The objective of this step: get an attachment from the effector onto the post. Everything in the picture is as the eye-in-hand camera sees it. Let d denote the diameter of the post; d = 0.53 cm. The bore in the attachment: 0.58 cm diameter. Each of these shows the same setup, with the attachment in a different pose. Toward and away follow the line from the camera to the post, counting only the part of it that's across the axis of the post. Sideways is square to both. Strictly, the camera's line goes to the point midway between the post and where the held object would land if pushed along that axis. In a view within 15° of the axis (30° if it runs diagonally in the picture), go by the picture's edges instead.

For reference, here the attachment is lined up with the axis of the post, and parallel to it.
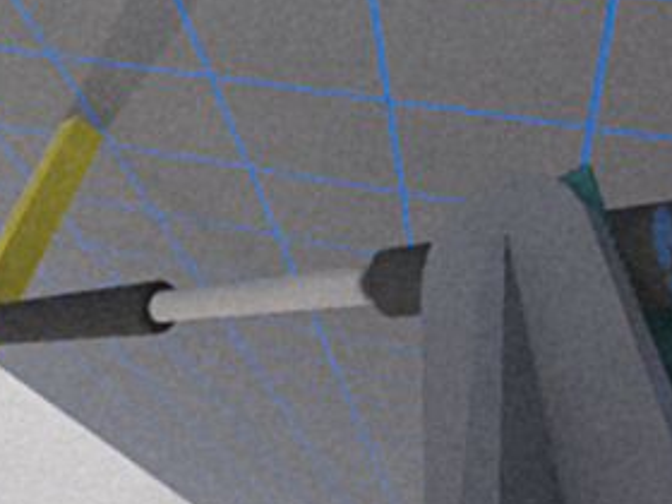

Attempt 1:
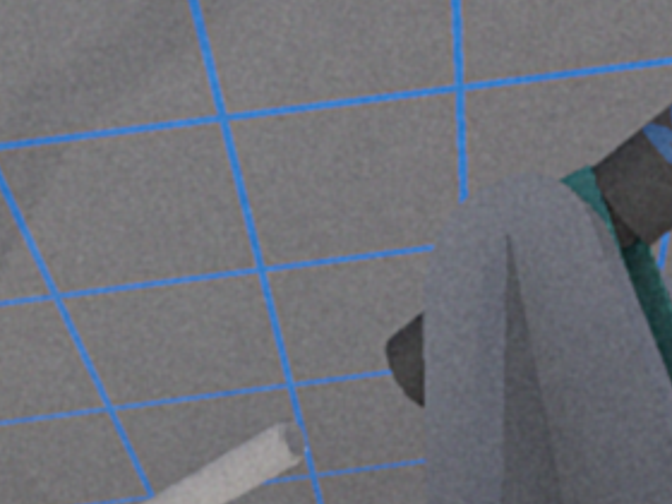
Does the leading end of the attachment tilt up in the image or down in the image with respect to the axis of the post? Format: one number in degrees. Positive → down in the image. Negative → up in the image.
7
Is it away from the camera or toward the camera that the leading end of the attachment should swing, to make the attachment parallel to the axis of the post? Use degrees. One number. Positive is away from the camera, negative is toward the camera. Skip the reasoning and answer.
5
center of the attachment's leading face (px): (408, 372)

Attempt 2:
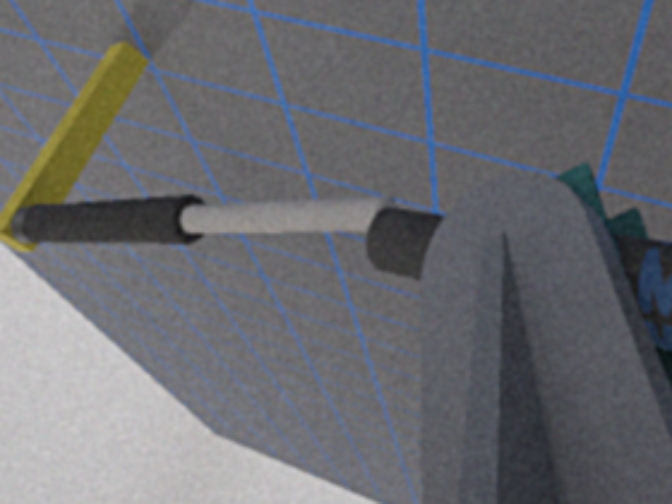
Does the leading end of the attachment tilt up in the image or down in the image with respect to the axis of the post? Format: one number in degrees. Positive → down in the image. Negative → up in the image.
-7
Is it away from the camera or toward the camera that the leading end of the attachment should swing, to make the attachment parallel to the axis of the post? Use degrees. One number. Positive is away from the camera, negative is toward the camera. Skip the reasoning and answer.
-2
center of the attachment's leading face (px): (387, 238)

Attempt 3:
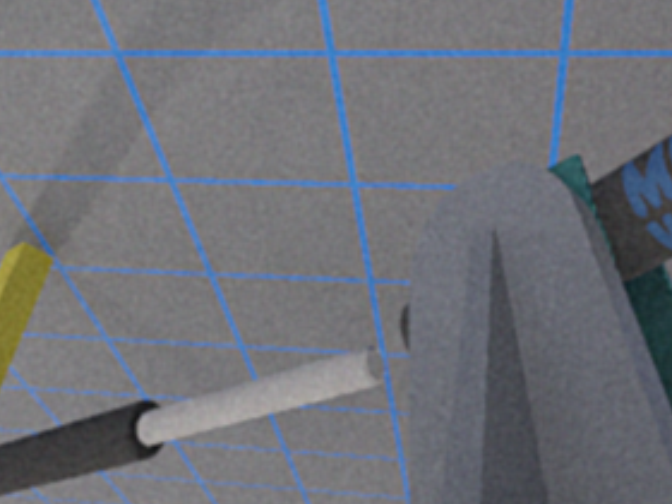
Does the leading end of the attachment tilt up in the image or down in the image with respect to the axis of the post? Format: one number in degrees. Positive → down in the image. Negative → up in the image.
8
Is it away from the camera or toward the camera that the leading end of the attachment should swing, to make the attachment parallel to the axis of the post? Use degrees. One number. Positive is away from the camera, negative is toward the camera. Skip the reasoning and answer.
-12
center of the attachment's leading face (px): (424, 333)

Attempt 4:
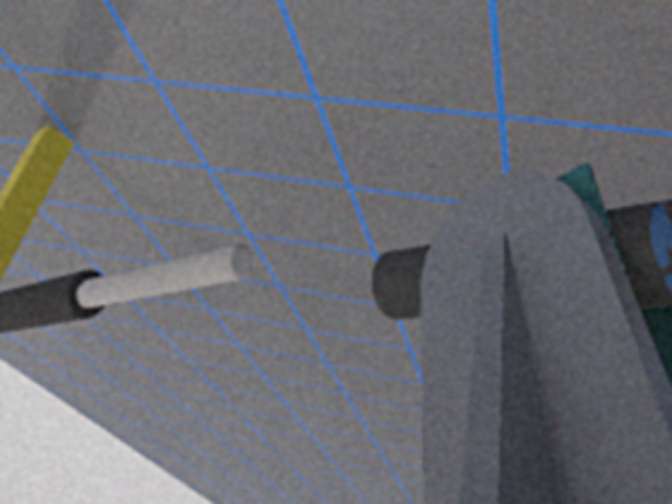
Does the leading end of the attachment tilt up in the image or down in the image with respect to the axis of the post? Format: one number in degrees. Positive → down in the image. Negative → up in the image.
-1
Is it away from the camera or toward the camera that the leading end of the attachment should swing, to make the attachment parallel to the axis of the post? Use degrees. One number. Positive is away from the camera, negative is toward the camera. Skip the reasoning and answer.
2
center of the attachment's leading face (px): (392, 285)

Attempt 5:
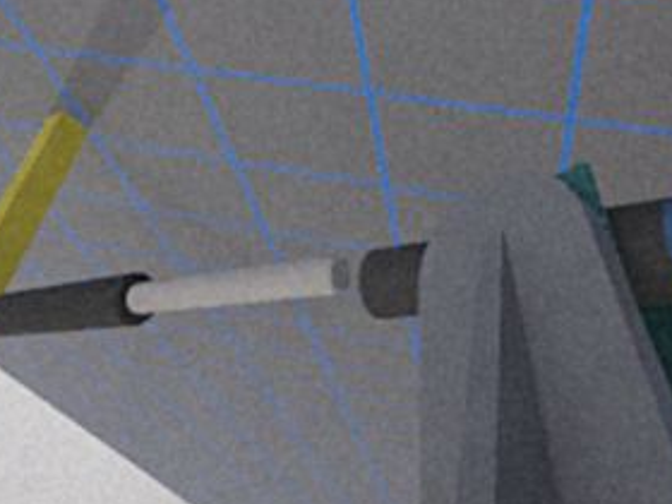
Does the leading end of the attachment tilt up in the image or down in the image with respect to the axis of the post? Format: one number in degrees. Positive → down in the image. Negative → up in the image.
0
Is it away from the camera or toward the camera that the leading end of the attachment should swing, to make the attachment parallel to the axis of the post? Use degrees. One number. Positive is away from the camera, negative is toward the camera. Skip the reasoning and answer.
6
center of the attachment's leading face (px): (377, 283)

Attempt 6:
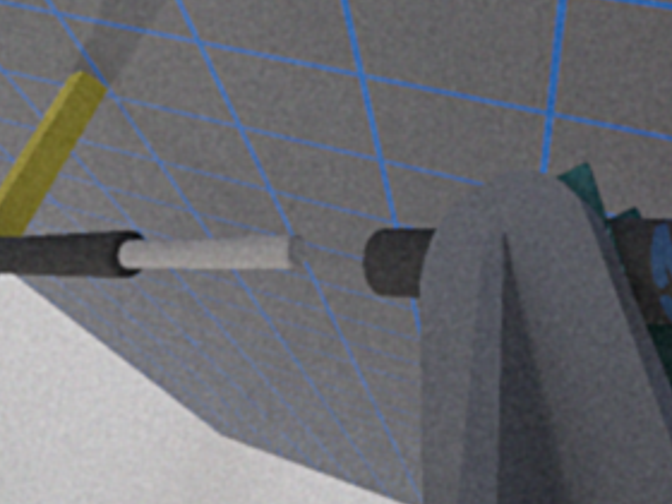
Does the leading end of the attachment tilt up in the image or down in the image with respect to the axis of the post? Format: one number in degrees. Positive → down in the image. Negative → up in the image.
-1
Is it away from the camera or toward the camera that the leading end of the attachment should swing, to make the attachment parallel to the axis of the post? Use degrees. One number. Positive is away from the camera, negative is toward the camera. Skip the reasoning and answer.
2
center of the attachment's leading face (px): (382, 261)

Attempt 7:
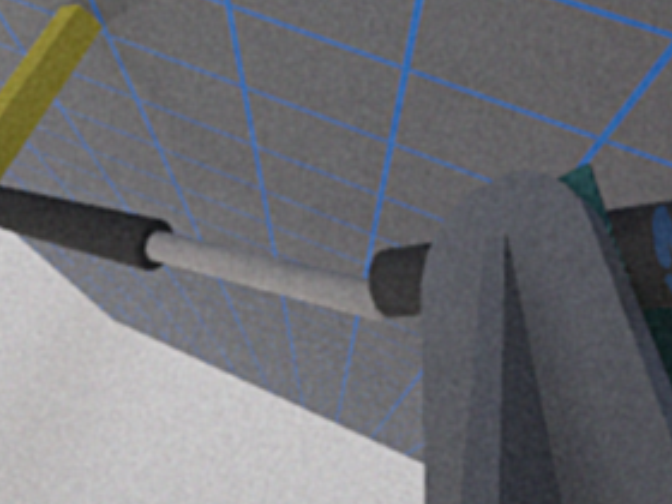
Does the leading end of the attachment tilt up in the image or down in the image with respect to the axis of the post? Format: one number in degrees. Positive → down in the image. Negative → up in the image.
13
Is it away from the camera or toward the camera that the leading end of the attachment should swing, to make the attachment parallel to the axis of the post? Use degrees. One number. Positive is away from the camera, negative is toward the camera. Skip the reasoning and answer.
-8
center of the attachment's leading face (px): (388, 282)
